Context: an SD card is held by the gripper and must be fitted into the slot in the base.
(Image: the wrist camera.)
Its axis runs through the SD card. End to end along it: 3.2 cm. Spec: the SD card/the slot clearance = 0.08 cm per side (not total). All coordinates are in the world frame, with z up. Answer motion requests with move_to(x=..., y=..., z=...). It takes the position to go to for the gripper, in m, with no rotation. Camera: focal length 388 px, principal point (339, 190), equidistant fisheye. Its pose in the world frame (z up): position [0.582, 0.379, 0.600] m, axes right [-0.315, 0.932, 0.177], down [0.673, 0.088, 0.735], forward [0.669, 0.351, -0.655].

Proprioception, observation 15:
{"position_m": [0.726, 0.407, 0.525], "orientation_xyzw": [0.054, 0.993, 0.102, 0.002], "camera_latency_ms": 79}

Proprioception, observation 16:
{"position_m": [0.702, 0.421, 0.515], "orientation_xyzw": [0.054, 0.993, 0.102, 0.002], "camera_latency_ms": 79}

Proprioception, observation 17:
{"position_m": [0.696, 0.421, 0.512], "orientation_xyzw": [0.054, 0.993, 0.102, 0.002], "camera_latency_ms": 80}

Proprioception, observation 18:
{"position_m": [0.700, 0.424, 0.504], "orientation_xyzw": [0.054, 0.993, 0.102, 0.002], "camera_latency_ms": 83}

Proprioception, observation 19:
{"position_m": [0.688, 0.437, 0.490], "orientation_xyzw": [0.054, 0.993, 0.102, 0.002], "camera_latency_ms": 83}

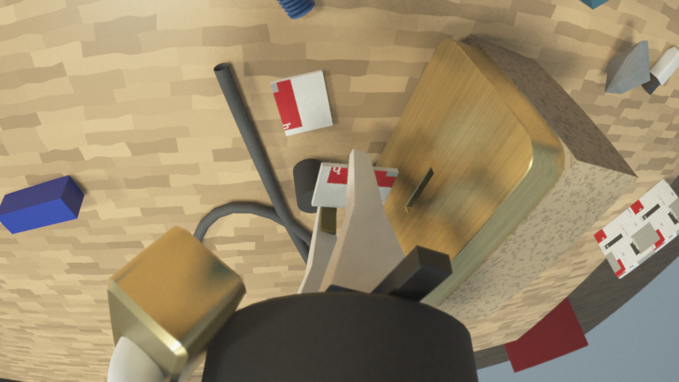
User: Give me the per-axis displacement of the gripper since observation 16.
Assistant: [-0.014, 0.016, -0.025]
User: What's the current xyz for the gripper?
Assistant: [0.688, 0.437, 0.490]
